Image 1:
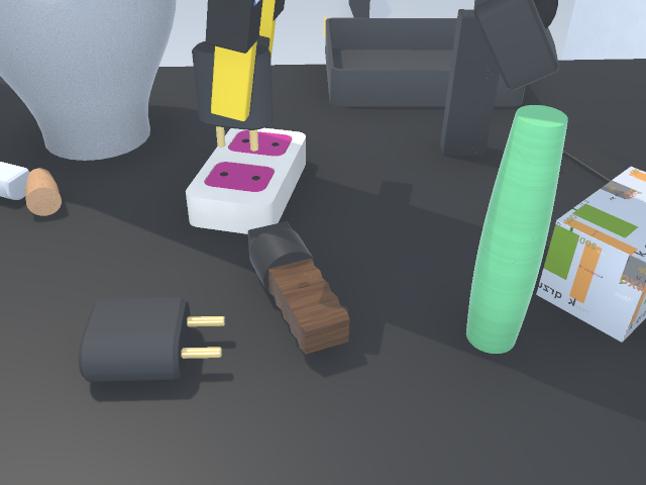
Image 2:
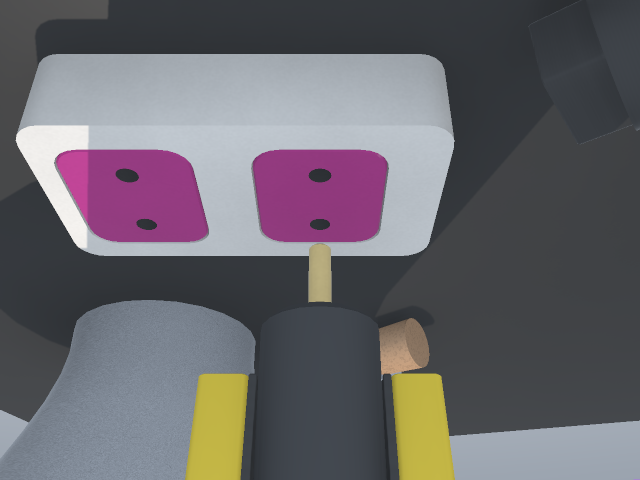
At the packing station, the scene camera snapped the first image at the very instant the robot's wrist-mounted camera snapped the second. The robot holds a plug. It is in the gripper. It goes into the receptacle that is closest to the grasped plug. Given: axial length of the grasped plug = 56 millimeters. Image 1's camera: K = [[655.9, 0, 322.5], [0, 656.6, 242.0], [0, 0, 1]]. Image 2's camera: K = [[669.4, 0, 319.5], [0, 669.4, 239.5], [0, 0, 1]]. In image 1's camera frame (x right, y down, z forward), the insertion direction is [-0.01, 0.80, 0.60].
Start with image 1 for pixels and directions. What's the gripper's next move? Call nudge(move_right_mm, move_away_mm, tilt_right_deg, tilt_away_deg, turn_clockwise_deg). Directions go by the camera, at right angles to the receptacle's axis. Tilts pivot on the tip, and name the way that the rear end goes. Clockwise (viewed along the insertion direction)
nudge(0.0, 0.0, 0, 0, 0)
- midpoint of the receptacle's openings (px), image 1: (239, 176)
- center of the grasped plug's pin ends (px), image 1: (237, 147)
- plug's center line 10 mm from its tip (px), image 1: (236, 131)
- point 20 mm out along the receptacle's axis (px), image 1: (237, 144)
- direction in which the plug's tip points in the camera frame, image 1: [-0.01, 0.80, 0.60]
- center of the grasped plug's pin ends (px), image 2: (320, 271)
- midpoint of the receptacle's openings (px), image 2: (320, 201)
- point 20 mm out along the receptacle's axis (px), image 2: (320, 279)
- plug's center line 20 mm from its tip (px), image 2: (320, 360)
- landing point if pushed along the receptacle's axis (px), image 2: (320, 201)
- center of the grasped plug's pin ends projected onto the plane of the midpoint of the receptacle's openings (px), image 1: (239, 176)
